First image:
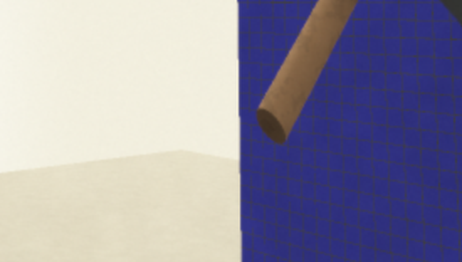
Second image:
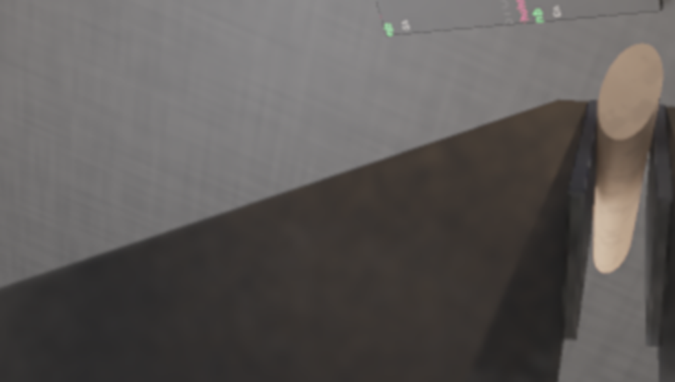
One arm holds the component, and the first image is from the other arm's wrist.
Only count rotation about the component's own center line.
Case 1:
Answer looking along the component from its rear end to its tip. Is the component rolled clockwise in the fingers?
yes
